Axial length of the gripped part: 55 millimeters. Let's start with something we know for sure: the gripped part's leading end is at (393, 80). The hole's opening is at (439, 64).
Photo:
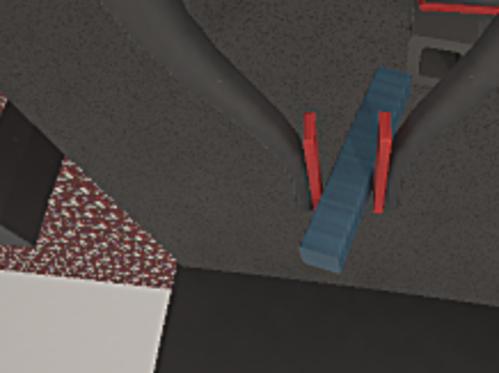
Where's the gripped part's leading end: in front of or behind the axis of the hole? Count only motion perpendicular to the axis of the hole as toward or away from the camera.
behind
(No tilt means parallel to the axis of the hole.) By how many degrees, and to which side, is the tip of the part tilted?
11° to the right
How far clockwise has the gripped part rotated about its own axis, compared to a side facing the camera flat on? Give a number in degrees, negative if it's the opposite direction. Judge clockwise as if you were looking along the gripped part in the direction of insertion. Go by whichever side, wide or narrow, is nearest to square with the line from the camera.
-13
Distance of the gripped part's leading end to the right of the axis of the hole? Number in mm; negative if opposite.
-11
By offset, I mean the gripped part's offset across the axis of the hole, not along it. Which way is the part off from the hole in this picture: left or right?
left
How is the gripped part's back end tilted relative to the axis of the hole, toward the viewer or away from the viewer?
away
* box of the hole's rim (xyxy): [417, 46, 463, 81]
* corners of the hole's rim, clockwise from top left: (422, 46), (463, 53), (455, 81), (417, 75)
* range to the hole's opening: 15.0 cm
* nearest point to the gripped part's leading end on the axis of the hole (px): (439, 67)
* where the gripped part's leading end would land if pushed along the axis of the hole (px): (394, 77)
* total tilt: 13 degrees
